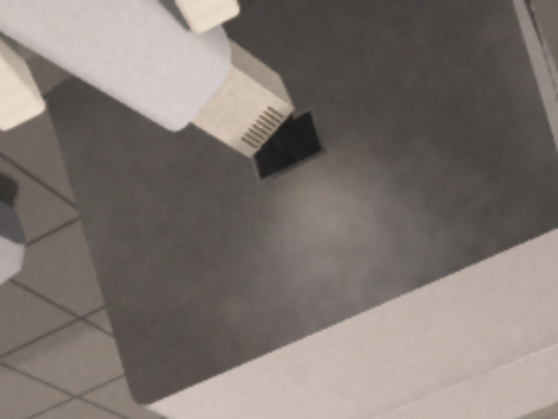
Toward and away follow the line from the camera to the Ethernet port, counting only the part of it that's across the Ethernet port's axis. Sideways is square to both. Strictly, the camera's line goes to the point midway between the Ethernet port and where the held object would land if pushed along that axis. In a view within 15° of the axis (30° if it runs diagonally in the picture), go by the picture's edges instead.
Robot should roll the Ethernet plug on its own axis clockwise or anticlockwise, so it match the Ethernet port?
clockwise
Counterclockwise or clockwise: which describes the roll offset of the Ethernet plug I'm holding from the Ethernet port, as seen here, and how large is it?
Counterclockwise, 9.1°.
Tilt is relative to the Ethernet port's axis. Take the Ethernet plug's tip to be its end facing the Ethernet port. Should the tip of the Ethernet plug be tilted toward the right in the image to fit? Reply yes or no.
no
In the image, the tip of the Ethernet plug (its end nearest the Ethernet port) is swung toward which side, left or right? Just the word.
right
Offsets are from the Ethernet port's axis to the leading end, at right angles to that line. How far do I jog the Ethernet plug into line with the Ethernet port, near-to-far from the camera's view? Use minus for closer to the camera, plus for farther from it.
-1.4 mm
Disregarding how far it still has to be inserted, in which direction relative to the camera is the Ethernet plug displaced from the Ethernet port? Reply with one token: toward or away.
away
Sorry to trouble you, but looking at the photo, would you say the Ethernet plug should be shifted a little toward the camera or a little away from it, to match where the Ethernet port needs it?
toward
